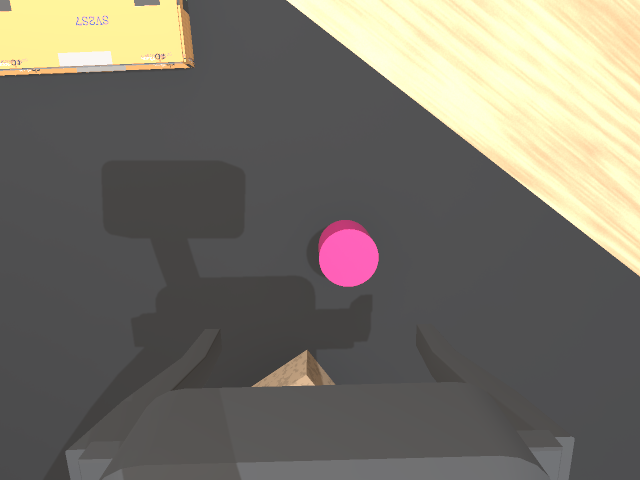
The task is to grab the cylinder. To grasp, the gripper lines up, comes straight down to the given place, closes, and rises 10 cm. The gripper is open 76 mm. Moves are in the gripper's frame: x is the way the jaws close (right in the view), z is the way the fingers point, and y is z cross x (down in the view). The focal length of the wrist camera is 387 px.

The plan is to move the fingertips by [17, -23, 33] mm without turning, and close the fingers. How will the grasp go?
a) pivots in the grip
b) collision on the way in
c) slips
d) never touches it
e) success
d

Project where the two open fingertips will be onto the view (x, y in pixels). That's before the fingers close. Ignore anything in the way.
[270, 259] and [435, 255]

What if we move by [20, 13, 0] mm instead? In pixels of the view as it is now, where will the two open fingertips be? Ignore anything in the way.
[274, 369] and [465, 364]

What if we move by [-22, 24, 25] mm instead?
[189, 362] and [353, 358]

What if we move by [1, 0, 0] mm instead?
[223, 339] and [418, 334]

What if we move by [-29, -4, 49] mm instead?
[186, 287] and [336, 283]

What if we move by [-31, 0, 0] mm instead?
[140, 341] and [336, 336]

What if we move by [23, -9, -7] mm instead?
[278, 324] and [484, 319]
